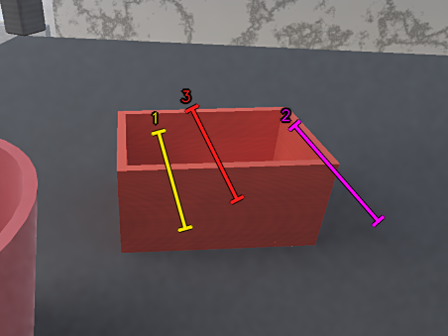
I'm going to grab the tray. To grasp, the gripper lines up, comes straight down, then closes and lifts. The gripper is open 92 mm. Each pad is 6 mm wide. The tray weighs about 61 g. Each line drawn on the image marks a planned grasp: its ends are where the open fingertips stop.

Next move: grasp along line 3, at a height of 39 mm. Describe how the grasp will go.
It's held firmly, and lifts cleanly.
